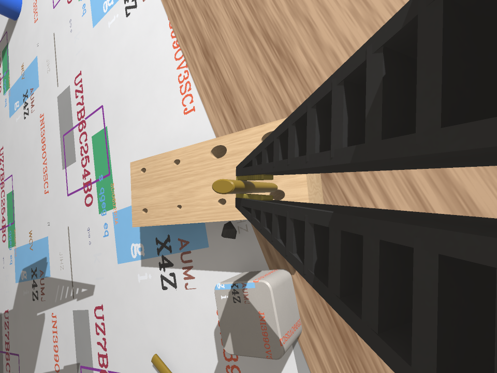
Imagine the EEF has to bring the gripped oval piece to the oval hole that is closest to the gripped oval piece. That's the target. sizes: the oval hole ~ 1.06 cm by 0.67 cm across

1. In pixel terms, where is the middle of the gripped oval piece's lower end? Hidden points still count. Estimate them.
(270, 187)

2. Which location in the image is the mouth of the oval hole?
(276, 195)

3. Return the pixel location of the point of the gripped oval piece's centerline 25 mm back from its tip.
(255, 187)

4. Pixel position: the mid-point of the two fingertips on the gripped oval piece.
(240, 186)

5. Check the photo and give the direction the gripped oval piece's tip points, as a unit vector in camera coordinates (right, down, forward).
[0.37, 0.01, 0.93]

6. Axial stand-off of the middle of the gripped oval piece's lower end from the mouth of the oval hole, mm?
8.0 mm

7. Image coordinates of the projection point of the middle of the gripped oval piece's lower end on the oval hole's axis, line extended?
(270, 195)

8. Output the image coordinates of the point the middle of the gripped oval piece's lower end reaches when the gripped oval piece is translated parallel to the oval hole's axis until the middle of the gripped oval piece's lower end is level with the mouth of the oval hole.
(276, 188)

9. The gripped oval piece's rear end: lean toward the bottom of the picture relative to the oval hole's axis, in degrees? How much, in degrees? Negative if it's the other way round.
2

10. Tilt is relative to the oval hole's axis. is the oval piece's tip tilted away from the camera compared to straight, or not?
yes

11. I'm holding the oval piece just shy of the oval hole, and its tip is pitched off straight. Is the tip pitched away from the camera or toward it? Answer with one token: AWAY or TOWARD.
AWAY

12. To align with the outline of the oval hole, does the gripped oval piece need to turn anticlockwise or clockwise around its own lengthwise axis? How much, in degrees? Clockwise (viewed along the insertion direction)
8° anticlockwise

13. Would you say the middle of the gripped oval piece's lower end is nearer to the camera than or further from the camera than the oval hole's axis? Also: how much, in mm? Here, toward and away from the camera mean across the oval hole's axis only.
0.7 mm further

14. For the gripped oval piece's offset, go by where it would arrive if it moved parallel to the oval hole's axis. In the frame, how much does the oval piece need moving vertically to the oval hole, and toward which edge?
4.5 mm, toward the bottom edge

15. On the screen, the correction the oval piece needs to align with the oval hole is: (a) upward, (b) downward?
(b) downward
